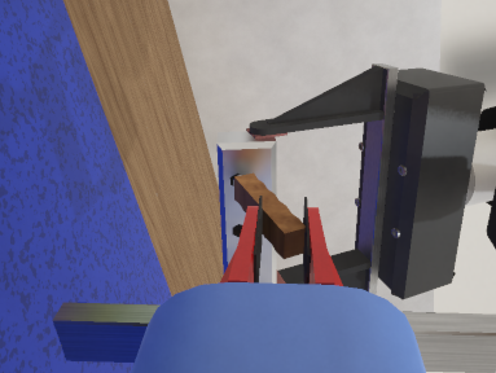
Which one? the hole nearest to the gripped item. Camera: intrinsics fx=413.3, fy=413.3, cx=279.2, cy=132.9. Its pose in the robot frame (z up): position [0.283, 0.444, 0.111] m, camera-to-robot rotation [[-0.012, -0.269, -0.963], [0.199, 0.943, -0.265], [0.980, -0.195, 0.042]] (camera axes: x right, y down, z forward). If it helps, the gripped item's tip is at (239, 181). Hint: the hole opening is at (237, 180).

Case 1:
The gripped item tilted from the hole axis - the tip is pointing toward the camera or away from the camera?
Toward
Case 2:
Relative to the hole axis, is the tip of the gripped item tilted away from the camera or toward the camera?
Toward
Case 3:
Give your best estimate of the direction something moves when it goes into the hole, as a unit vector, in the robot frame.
[-0.81, -0.58, -0.01]
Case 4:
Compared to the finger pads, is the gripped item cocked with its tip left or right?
Left
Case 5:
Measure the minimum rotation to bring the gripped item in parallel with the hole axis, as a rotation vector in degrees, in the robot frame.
[-11, 16, -5]
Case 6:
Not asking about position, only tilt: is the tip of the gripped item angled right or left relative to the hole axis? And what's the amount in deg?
Left, 20°
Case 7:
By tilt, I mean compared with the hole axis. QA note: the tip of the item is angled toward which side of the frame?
Left
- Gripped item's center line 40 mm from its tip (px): (285, 232)
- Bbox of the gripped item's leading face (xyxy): [233, 174, 245, 187]
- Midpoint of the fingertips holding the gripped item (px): (282, 217)
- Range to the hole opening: 17.3 cm
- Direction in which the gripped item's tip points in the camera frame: [-0.45, -0.32, 0.84]
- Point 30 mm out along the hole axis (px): (239, 218)
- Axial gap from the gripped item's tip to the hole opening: 4 mm
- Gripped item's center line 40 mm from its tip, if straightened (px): (242, 237)
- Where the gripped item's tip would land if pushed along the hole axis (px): (239, 177)
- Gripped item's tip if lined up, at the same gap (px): (237, 185)
